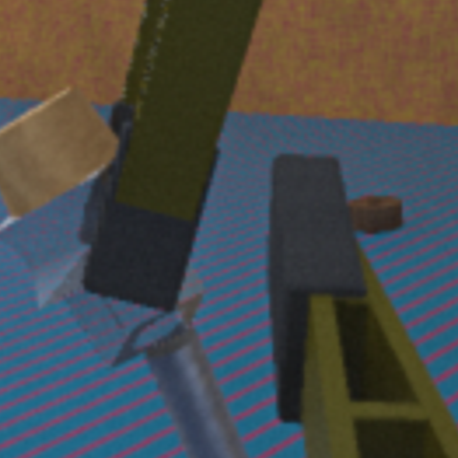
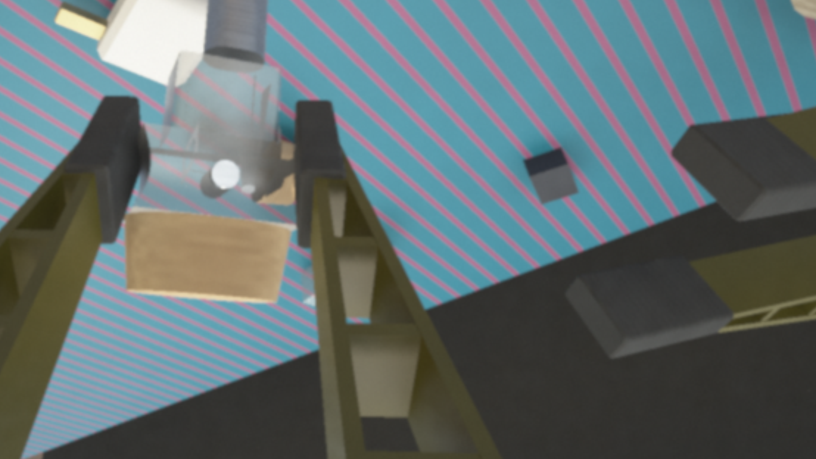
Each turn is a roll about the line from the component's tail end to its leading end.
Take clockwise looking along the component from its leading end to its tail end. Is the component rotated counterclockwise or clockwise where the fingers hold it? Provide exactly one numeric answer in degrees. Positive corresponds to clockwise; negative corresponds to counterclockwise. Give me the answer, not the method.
-16

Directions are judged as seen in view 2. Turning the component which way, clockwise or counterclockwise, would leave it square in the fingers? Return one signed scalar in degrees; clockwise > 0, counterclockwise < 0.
-16

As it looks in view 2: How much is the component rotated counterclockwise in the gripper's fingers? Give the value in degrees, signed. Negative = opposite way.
-16
